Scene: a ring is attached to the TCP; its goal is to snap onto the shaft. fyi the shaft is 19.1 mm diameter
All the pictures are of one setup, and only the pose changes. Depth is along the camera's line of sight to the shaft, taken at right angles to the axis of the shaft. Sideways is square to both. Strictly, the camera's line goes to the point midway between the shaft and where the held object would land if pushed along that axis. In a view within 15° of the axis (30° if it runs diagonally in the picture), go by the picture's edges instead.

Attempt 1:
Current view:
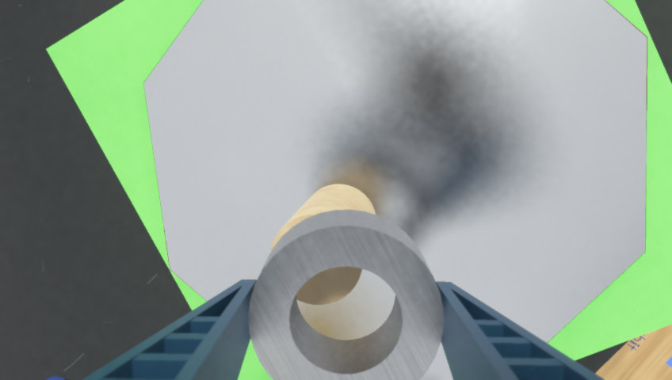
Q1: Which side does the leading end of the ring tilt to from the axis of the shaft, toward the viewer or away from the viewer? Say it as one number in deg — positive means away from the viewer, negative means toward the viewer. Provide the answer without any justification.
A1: 4.9
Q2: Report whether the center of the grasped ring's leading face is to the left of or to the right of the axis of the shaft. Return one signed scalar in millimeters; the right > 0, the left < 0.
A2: 8
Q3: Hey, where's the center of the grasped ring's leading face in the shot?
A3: [345, 293]
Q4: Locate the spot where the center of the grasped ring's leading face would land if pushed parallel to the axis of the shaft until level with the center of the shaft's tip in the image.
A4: [347, 286]
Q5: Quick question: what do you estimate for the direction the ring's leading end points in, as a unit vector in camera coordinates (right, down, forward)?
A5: [0.01, -0.16, 0.99]

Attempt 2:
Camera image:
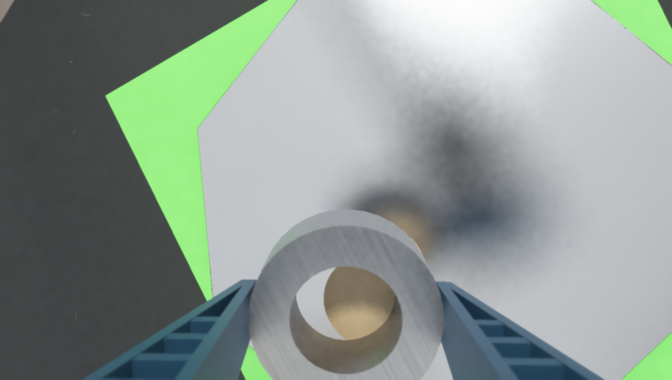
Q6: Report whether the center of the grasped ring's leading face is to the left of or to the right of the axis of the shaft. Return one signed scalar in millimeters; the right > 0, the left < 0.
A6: -5
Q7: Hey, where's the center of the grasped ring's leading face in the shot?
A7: [345, 293]
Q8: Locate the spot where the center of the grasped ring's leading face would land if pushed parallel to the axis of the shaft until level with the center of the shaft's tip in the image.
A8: [348, 289]
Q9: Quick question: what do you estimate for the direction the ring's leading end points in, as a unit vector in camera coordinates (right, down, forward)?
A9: [0.01, -0.16, 0.99]

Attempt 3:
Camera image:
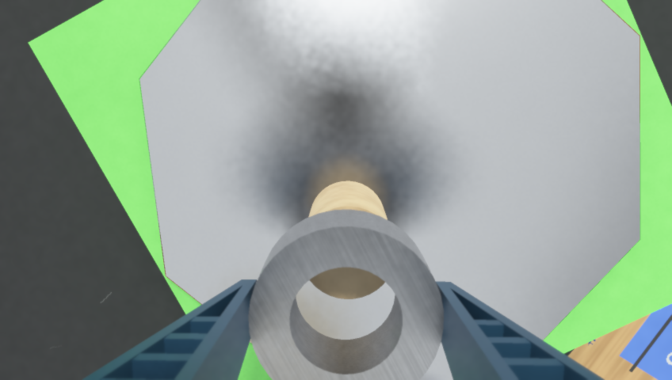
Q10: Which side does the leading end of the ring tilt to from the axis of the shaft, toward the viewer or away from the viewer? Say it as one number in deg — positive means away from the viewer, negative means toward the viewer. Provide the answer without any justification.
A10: -0.5
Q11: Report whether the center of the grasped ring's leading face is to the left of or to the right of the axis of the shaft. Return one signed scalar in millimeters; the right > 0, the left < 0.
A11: -1
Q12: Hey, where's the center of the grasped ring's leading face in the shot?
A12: [345, 292]
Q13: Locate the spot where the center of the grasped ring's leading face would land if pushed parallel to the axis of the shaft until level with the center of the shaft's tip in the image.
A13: [345, 289]
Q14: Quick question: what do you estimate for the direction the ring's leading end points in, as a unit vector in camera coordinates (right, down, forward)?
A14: [0.01, -0.17, 0.99]

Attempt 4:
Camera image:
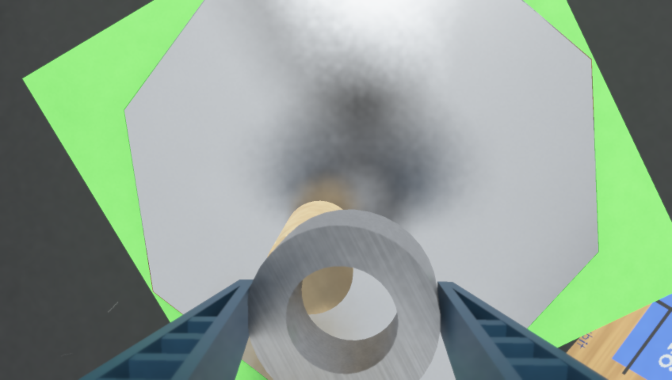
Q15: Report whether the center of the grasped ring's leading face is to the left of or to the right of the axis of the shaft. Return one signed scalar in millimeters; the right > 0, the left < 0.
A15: 9
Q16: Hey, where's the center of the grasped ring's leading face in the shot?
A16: [350, 293]
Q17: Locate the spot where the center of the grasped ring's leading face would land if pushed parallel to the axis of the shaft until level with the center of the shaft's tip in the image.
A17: [351, 276]
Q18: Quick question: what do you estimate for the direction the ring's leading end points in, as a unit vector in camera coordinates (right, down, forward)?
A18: [0.13, -0.16, 0.98]

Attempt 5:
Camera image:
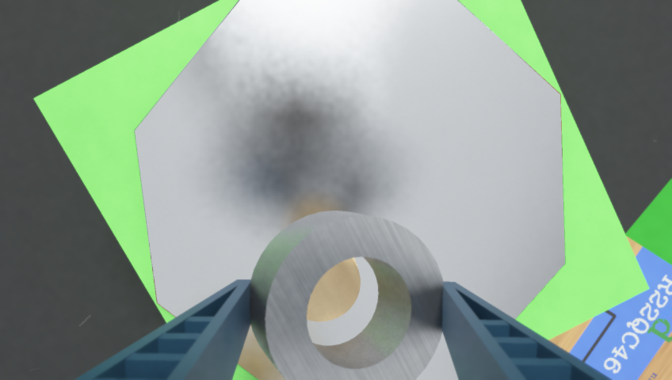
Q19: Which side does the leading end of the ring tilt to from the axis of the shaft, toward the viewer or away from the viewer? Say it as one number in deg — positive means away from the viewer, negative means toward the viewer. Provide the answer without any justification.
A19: 4.1
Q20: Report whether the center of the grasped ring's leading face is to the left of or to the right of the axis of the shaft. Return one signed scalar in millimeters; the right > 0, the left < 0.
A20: 2
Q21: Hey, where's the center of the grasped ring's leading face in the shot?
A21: [332, 296]
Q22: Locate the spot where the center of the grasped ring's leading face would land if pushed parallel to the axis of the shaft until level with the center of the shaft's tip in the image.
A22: [328, 264]
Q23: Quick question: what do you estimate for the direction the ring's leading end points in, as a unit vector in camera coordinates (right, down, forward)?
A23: [-0.34, -0.03, 0.94]

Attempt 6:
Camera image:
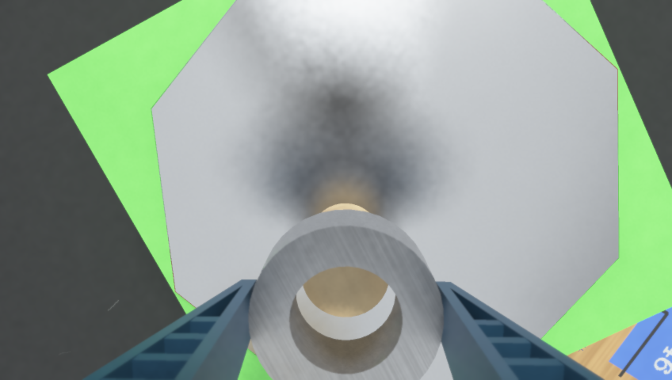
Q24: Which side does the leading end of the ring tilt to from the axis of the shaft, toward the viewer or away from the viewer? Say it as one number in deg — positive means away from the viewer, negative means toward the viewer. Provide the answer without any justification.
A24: 0.0
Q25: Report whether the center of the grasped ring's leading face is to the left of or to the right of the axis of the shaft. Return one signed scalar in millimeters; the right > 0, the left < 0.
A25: 0
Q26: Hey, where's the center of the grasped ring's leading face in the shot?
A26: [345, 293]
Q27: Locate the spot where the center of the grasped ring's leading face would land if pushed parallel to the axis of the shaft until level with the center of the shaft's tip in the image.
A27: [345, 275]
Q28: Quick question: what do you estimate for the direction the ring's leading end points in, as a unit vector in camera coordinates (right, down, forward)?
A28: [0.01, -0.16, 0.99]

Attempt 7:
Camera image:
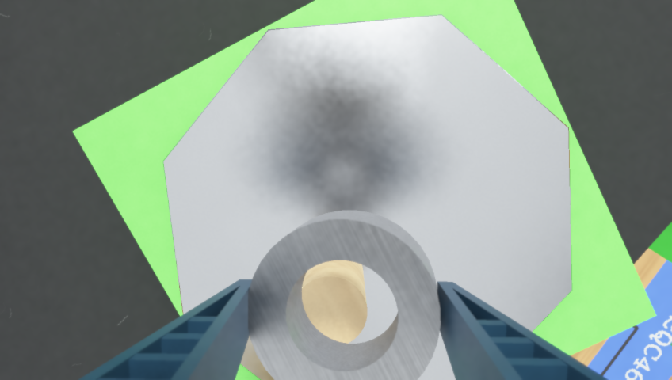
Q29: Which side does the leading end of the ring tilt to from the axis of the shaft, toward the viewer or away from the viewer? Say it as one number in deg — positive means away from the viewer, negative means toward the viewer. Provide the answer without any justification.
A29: 4.7
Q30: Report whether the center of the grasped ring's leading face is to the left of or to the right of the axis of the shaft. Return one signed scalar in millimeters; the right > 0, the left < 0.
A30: 4
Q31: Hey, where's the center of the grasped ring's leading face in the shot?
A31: [350, 295]
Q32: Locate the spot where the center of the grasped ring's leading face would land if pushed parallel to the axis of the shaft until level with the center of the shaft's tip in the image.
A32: [349, 251]
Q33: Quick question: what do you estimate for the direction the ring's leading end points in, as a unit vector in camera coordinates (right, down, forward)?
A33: [0.13, -0.08, 0.99]

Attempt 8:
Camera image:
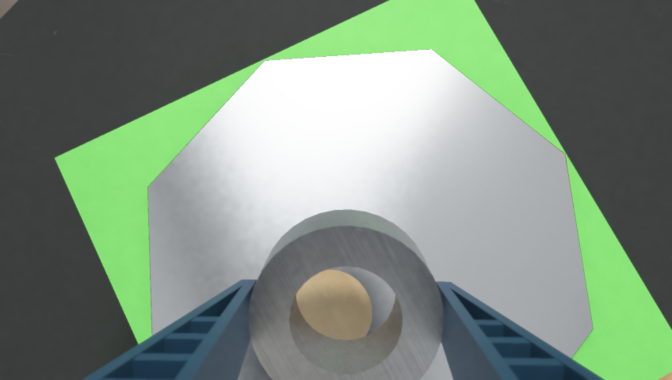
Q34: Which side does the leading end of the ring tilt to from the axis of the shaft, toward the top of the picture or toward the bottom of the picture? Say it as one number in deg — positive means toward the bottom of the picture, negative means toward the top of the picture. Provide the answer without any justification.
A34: -19.8
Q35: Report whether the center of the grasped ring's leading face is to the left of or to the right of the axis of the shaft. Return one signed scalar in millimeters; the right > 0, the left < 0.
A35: 3
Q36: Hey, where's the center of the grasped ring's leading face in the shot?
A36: [345, 293]
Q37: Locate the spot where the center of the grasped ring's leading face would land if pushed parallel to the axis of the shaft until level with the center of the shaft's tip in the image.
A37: [342, 293]
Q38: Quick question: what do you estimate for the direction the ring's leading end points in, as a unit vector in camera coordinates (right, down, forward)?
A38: [0.01, -0.16, 0.99]
